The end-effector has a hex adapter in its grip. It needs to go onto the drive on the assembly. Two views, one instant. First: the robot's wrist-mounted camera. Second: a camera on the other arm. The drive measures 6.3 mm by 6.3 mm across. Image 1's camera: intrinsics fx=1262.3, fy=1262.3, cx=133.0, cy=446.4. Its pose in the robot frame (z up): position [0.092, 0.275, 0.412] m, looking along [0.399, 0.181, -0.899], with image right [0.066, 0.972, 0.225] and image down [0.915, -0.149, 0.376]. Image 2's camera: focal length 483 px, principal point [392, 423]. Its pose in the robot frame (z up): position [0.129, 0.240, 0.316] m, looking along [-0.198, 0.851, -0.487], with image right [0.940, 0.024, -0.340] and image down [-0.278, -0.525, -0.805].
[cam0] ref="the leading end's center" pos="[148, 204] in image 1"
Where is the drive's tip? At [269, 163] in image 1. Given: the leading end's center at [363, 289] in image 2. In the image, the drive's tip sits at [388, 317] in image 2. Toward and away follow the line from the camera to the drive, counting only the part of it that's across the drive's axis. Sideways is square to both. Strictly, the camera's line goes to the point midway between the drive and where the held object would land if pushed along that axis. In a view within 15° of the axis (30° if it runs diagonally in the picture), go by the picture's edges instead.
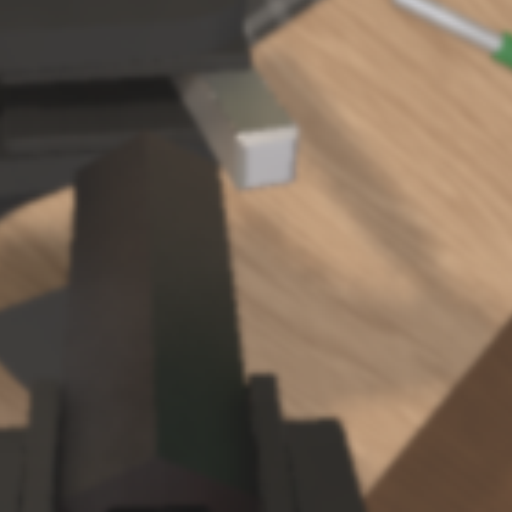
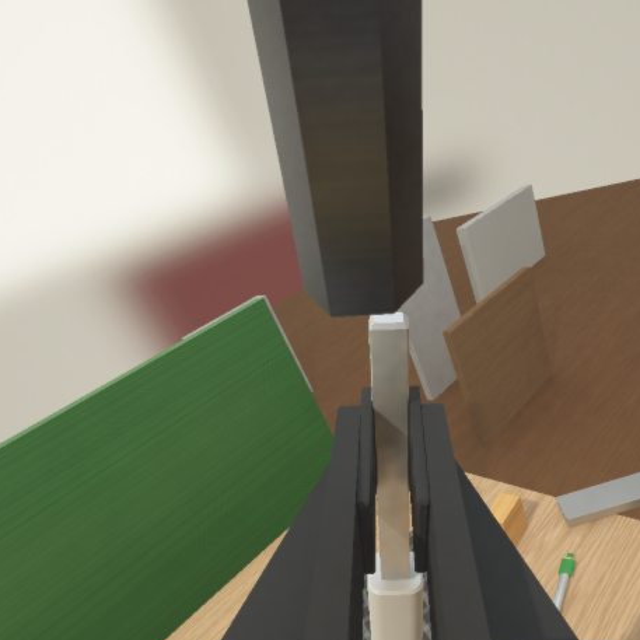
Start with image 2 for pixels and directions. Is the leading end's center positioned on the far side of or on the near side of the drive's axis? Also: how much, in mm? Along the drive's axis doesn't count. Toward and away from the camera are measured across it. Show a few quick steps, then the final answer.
Image 2: leading end at [363, 289], drive at [388, 317]
Image 1: leading end at [148, 204], drive at [269, 163]
Let g be the gap along the axis, d the offset away from image 2's camera, and s the offset to the right in image 2
s ≈ -3.3 mm
In image 2 it looks 3.6 mm out along the axis: 0.94 g + 0.33 d + 0.01 s = 3.6
In image 1 it looks -11.0 mm across the axis (right is positive): 0.87 d - 0.49 s = -11.0
Solving: g = 9.0 mm, d = -14.5 mm
So: 14.5 mm to the near side
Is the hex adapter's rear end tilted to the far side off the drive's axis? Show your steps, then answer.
If it were straight, the hex adapter would be seen about 74° from end-on
It's seen about 61° from end-on
Its rear end leans 74 - 61 = 13° to the near side, so its leading end points to the far side
So: no
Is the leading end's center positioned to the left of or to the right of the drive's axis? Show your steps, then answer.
Leading end at [363, 289], drive at [388, 317]
Gap along the axis ≈ 8.8 mm
Pushed straight on, it lands at [367, 354]
Its miss has a component of 22.6 px left
Scale that way ≈ 6.78 px/mm
Offset = 22.6 / 6.78 = 3.3 mm
So: left
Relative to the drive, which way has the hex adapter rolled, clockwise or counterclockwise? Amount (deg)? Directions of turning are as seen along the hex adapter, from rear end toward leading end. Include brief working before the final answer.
Across its leading end, its midline runs from [308, 292] to [419, 285]
Matched to the drive, that would run from [308, 292] to [419, 285]
So it's rolled about 0°
So: 0°
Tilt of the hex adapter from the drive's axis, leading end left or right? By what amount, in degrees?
2° right
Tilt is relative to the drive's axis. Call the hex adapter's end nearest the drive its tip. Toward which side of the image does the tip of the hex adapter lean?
Right
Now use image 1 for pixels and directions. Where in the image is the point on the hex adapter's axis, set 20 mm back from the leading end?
[152, 332]
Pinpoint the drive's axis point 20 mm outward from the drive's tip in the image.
[340, 274]
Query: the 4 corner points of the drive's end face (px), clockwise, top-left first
[244, 143], [295, 135], [293, 182], [242, 190]
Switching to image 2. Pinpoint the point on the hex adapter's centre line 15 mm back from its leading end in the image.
[350, 157]
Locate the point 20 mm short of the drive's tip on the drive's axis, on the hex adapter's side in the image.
[385, 178]
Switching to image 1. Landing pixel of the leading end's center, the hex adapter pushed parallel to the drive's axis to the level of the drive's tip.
[126, 157]
